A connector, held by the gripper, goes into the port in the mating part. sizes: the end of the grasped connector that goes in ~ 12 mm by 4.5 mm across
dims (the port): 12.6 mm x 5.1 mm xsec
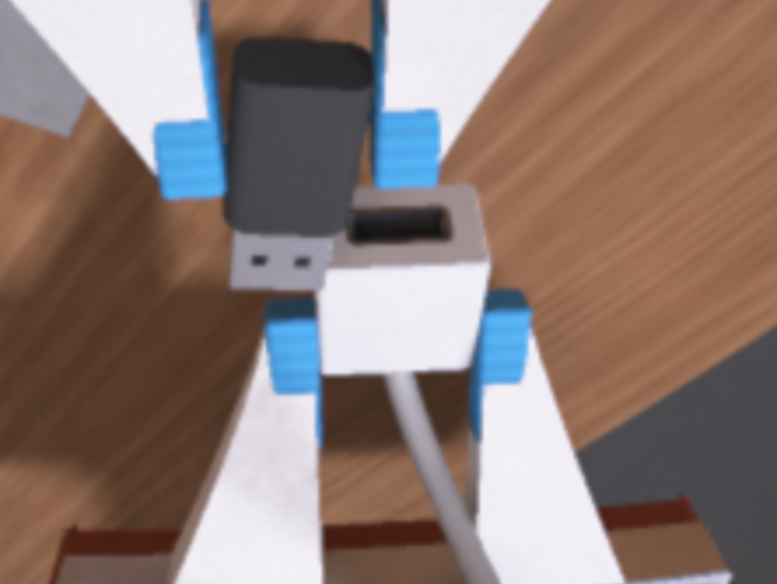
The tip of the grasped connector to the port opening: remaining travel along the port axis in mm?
0.9 mm
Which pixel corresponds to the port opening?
(399, 225)
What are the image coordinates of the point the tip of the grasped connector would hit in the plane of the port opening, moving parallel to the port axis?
(276, 281)
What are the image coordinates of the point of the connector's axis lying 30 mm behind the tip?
(300, 94)
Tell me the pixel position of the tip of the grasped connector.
(276, 276)
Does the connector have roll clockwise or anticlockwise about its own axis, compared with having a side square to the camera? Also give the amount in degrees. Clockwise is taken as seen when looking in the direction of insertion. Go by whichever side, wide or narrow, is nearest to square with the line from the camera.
Anticlockwise, 7°
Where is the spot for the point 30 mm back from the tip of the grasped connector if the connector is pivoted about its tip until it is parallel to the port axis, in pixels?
(262, 95)
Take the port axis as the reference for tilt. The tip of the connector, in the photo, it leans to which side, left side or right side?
left
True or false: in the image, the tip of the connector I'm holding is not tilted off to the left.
False
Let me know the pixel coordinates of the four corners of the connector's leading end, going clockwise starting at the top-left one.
(229, 261), (322, 265), (324, 292), (229, 288)
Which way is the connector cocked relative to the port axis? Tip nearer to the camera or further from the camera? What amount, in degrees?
Nearer, 1°
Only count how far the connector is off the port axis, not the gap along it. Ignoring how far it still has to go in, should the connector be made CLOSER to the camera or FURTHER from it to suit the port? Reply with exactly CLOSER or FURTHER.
FURTHER
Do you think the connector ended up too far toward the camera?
Yes
